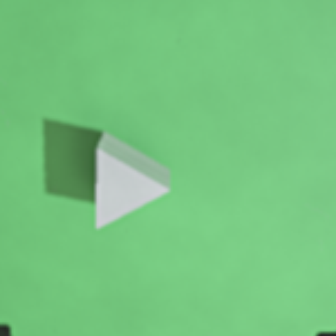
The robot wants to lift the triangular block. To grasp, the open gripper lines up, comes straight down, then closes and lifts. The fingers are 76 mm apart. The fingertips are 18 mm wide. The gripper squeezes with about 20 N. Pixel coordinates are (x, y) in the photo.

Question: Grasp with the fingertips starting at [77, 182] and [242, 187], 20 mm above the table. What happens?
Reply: It's held firmly, and lifts cleanly.
